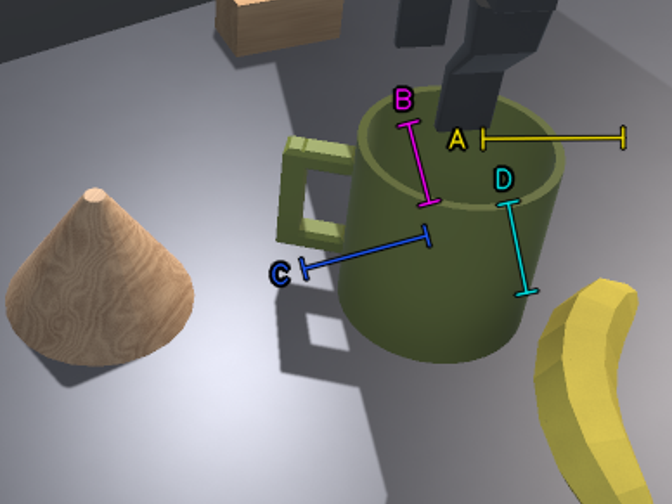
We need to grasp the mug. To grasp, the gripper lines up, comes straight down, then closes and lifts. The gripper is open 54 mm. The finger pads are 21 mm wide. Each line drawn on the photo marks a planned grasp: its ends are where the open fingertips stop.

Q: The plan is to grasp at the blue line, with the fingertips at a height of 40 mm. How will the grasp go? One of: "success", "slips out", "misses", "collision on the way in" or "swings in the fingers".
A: success
